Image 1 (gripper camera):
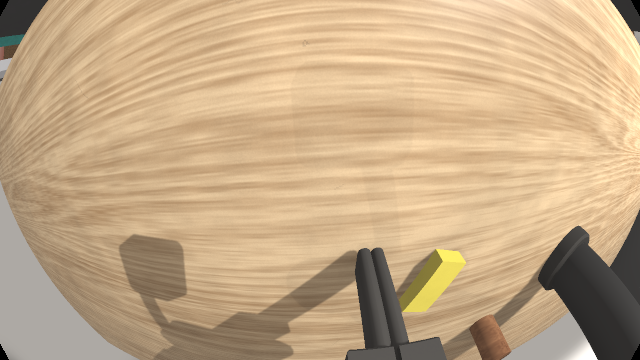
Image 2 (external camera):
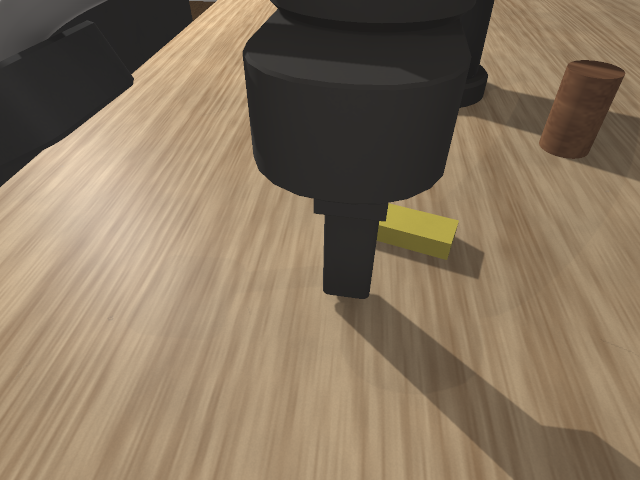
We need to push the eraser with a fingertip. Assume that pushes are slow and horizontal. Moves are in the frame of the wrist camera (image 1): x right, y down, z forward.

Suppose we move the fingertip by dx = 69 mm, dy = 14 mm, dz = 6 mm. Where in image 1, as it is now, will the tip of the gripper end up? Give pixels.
[457, 266]

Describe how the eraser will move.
It slides, and turns clockwise by about 55° (seen from above).

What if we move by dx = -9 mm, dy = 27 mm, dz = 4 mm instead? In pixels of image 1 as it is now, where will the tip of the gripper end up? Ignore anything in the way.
[350, 297]

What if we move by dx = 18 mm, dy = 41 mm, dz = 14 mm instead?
[385, 304]
